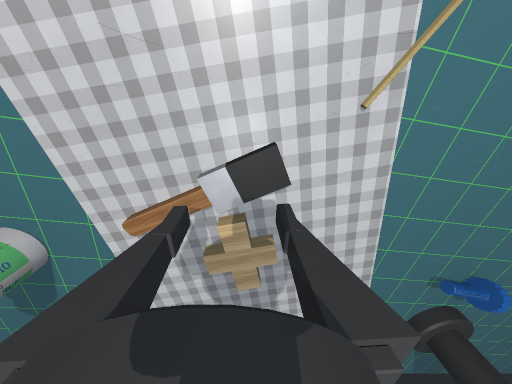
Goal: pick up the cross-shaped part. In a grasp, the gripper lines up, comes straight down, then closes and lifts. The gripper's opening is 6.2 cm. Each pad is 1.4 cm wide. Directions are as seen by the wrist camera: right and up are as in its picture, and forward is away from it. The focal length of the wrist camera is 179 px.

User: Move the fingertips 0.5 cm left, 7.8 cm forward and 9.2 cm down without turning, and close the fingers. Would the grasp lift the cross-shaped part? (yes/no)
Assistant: yes

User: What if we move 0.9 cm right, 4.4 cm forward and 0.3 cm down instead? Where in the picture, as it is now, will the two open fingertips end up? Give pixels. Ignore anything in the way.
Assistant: (215, 212) and (280, 211)
